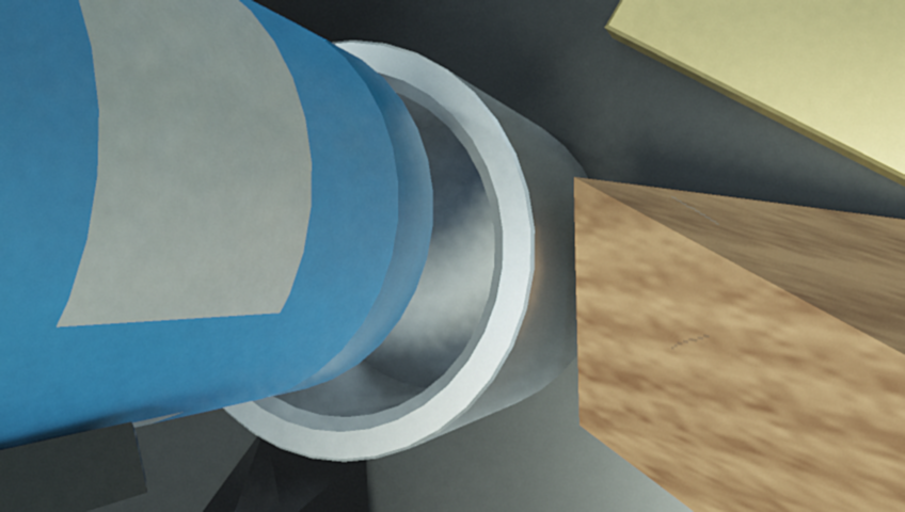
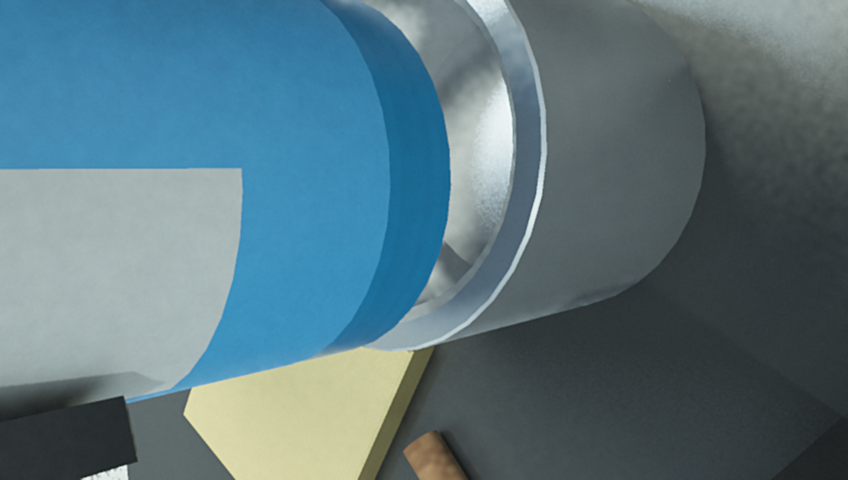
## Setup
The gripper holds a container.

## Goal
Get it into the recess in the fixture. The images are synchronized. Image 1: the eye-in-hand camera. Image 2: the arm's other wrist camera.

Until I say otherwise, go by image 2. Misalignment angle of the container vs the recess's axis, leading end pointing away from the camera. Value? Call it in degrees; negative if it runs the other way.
0
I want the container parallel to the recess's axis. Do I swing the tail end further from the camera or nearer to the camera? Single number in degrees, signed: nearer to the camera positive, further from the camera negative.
0
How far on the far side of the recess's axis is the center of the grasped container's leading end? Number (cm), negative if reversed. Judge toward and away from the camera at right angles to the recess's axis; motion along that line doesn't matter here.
-0.24
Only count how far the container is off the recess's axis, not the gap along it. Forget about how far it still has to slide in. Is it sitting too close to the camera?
Yes
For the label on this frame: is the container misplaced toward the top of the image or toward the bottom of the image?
Bottom
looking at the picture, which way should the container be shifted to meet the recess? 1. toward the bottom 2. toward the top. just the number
2
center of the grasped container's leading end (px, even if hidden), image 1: [277, 213]
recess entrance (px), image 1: [330, 249]
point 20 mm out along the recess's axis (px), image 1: [245, 242]
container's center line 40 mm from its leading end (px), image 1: [19, 180]
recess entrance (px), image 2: [367, 146]
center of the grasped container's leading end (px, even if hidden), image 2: [326, 176]
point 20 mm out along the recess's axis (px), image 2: [251, 144]
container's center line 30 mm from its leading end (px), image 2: [105, 179]
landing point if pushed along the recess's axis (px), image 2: [380, 175]
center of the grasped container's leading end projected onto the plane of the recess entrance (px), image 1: [317, 219]
